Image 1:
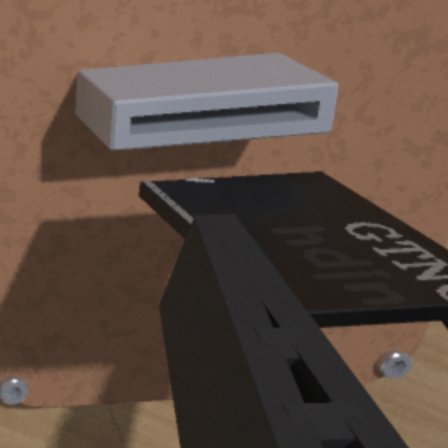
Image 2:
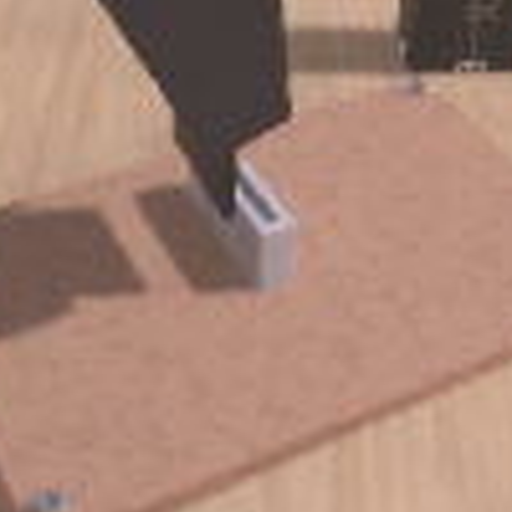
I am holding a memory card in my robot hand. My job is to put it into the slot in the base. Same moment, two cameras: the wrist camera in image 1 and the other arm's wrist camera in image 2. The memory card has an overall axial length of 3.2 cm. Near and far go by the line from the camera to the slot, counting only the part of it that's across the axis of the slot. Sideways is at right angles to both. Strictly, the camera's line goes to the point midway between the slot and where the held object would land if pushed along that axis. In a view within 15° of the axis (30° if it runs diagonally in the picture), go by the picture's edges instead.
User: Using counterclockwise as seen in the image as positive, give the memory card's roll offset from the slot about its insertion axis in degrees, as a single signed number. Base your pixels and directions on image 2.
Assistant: -2.6

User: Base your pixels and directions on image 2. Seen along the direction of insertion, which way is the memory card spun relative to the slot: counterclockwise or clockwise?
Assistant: It's spun clockwise.

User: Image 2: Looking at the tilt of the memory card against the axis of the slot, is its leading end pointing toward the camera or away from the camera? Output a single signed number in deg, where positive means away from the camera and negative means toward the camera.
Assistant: 2.1

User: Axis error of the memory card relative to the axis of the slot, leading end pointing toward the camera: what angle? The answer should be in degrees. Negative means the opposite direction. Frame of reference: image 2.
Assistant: -2.1

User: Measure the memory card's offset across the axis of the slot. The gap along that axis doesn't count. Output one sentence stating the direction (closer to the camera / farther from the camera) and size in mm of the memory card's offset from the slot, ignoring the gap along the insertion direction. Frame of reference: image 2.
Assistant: The memory card is 3 mm closer to the camera.

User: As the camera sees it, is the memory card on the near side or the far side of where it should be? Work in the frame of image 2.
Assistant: the near side
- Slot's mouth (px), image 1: [223, 117]
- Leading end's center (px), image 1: [228, 183]
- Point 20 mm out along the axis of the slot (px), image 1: [312, 180]
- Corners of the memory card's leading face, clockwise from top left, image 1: [139, 181], [320, 170], [317, 185], [137, 195]
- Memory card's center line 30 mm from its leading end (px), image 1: [391, 304]
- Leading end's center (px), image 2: [201, 175]
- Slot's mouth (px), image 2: [240, 179]
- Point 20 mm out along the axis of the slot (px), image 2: [242, 92]
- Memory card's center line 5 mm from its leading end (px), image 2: [202, 154]
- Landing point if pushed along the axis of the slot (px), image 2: [201, 191]
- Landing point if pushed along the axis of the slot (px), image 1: [214, 171]

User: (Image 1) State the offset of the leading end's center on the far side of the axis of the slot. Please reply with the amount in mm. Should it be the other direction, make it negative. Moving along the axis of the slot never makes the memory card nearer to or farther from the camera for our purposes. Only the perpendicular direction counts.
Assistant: 5

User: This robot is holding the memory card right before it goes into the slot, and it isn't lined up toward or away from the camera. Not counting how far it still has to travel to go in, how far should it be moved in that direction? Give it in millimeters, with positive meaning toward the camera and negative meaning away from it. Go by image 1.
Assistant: +5 mm
